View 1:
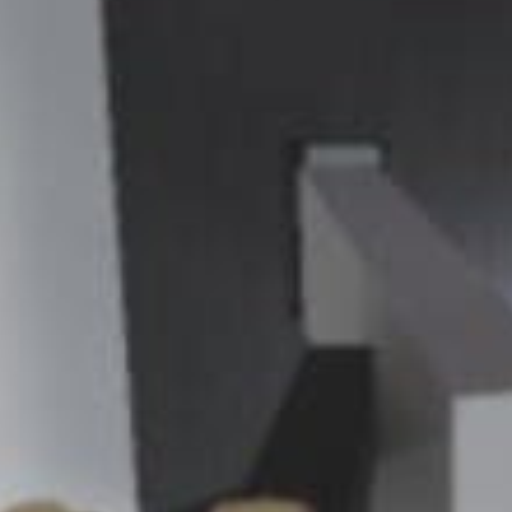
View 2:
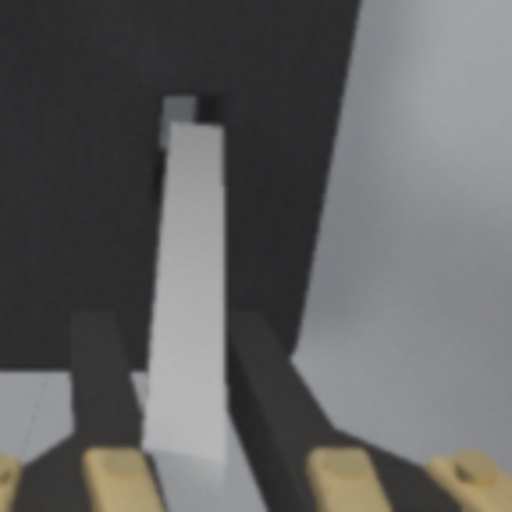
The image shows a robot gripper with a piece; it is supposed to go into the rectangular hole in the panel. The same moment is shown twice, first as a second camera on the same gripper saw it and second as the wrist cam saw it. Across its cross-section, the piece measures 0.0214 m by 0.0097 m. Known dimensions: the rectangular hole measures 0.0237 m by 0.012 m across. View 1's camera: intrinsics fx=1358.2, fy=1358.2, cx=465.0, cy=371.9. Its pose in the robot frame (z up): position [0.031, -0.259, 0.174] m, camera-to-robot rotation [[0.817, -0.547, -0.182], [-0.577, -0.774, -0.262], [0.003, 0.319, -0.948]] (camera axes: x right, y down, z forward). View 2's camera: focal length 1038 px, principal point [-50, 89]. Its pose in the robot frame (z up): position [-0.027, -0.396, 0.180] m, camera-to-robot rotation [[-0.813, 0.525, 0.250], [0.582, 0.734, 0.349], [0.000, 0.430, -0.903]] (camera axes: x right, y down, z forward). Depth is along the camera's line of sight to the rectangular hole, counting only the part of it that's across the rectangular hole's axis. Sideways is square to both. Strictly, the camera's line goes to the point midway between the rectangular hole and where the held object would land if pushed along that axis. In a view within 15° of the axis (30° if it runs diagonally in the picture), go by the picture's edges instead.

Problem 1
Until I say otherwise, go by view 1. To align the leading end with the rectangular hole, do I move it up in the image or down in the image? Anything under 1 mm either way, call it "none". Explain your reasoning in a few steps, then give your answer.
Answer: Leading end at [339, 245], rectangular hole at [335, 234]
Gap along the axis ≈ 8.2 mm
Pushed straight in, it lands at [344, 232]
Its miss has a component of 2.0 px up in the image
Scale that way ≈ 7.2 px/mm
Offset = 2.0 / 7.2 = 0.3 mm
Answer: none
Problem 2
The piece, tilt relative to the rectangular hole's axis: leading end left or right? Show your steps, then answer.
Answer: Leading end at [339, 245]
50 mm back along its center line: [414, 366]
If it were straight, that would be at [294, 366]
The difference has a component of 118.3 px right
At about 10.4 px/mm, that's 118.3 / 10.4 = 11.4 mm
Its rear end leans asin(11.4 / 50) = 13° that way, so its leading end points left
Answer: Left
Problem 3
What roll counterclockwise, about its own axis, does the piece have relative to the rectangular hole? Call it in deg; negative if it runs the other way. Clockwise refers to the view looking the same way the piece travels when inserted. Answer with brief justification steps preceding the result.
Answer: Across its leading end, its midline runs from [302, 247] to [376, 244]
Matched to the rectangular hole, that would run from [302, 247] to [376, 244]
So it's rolled about 0°
Answer: 0
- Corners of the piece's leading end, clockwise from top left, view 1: [299, 165], [374, 163], [377, 322], [304, 326]
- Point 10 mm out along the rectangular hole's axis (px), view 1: [328, 251]
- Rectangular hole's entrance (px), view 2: [189, 151]
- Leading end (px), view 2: [191, 173]
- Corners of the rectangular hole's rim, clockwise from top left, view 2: [165, 99], [225, 99], [212, 201], [154, 201]
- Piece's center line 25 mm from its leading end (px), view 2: [188, 241]
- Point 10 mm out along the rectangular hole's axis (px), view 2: [199, 176]
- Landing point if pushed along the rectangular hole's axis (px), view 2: [183, 152]
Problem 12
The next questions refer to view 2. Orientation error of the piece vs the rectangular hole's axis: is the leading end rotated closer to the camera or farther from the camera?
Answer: Farther
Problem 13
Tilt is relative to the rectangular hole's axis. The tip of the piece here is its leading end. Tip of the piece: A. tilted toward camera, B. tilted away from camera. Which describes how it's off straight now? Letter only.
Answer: B
